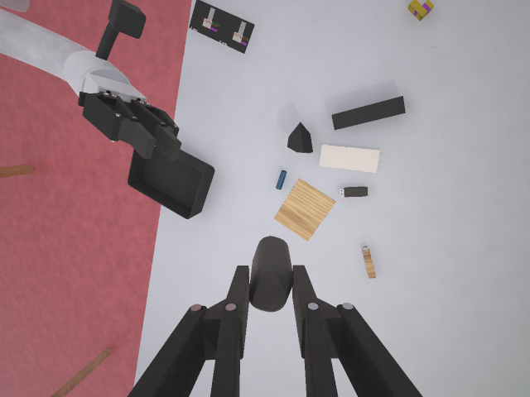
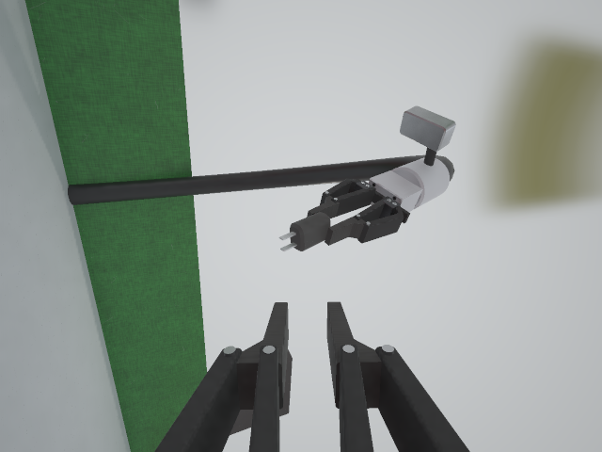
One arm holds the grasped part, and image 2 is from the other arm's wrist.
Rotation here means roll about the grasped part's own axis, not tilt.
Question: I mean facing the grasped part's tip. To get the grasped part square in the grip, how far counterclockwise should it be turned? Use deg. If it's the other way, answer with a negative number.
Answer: -19
